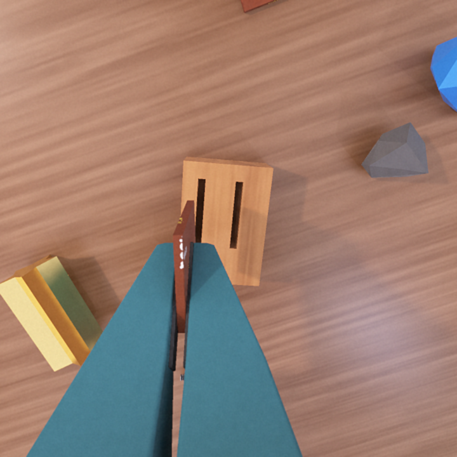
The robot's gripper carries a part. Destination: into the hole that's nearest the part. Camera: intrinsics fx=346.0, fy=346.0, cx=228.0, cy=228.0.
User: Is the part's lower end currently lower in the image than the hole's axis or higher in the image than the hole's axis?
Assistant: lower
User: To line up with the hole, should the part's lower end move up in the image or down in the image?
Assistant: up
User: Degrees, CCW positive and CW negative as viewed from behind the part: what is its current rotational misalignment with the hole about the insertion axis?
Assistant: 5°
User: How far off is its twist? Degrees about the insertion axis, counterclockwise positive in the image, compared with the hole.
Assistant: +5
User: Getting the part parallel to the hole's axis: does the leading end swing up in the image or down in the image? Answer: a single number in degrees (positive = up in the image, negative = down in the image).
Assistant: -2
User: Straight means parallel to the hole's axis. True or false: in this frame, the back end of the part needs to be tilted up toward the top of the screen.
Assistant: True
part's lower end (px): [192, 238]
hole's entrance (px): [199, 213]
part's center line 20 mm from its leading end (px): [185, 264]
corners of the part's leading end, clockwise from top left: [187, 200], [194, 200], [196, 273], [189, 273]
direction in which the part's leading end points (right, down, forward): [-0.02, -0.31, 0.95]
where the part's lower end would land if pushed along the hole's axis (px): [194, 223]
